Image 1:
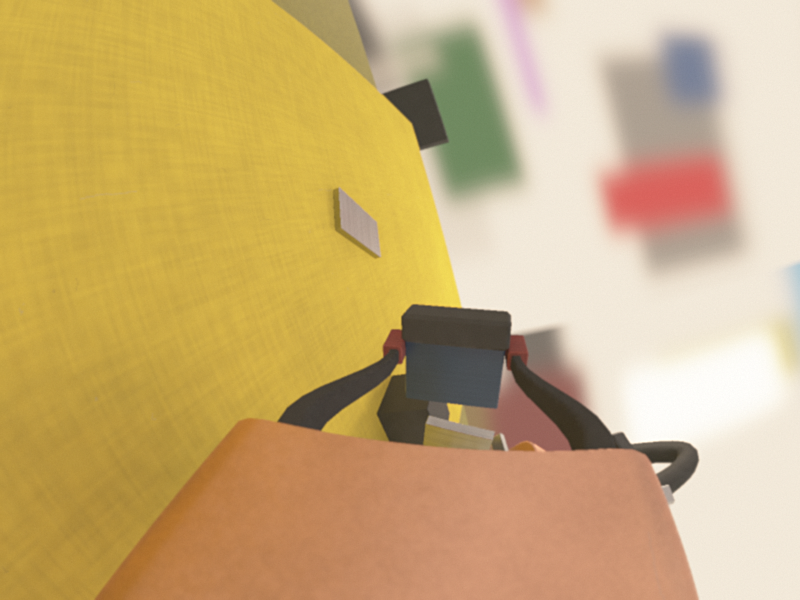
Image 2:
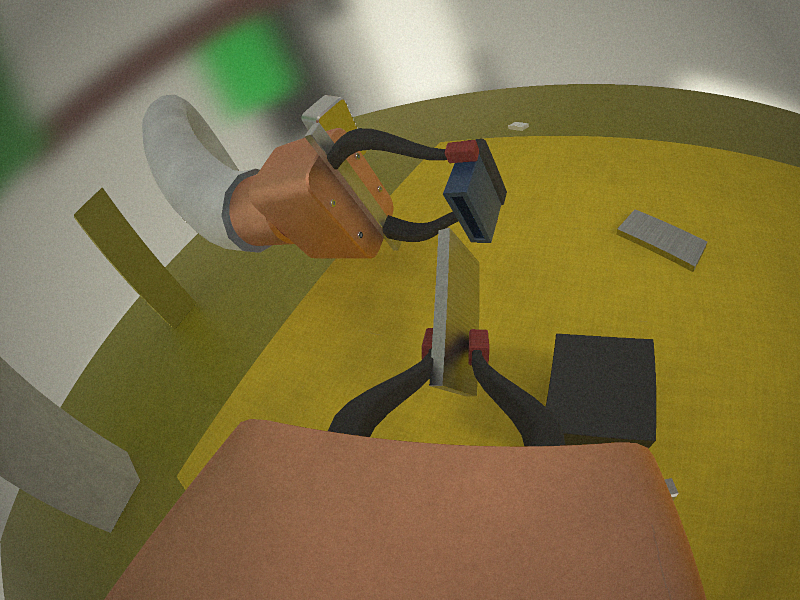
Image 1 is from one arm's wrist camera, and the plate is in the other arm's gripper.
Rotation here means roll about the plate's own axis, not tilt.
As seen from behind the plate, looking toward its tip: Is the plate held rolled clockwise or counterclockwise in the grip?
counterclockwise
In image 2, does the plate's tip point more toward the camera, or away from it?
away
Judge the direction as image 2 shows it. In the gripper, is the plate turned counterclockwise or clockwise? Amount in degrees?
counterclockwise, 24°
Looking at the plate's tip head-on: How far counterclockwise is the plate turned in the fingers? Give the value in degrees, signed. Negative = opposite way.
-24
